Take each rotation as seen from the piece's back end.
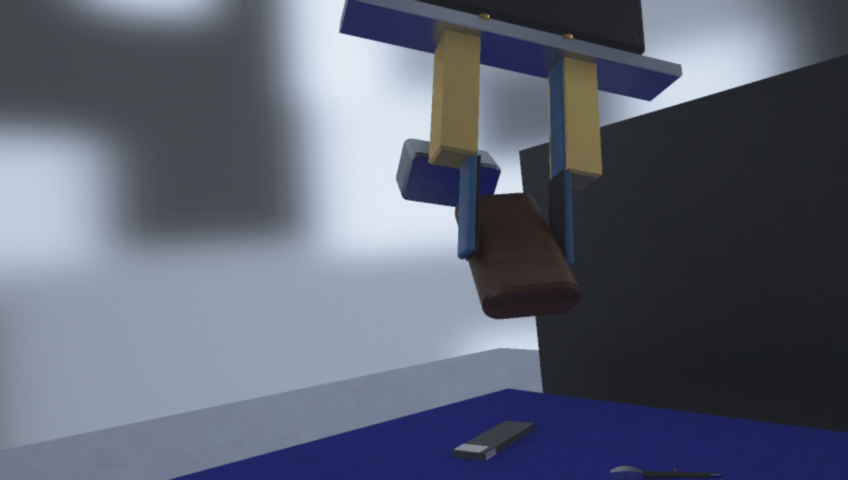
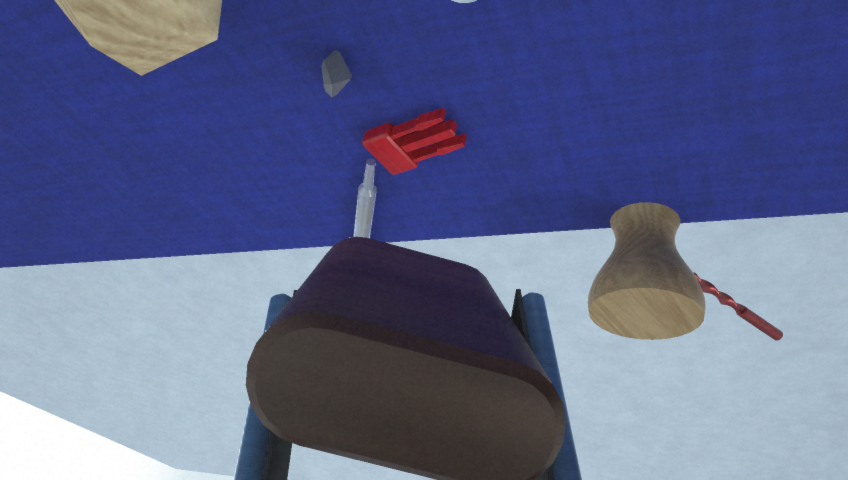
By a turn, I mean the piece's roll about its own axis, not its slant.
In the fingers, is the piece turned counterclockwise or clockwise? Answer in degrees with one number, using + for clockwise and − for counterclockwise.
15

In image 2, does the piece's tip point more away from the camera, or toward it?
Away
